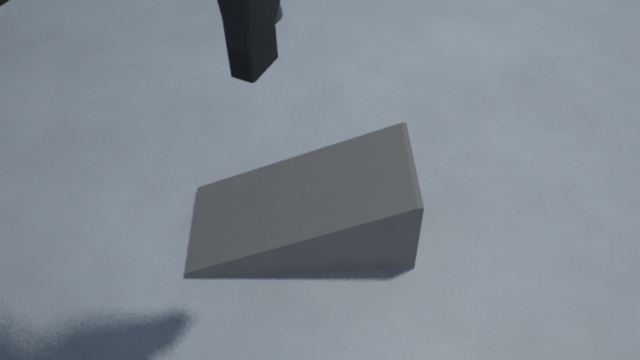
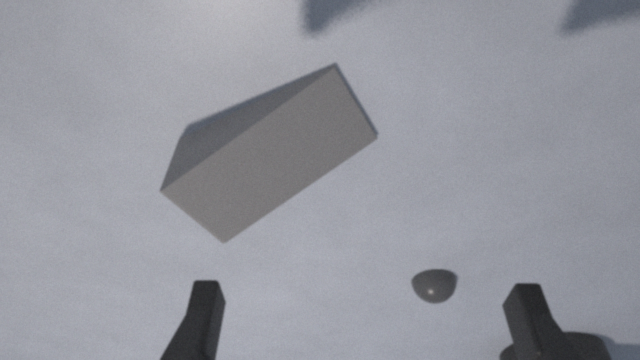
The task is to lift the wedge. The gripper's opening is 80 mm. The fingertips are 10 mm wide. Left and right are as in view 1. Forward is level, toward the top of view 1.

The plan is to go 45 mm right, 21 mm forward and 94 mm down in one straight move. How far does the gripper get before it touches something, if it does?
About 79 mm
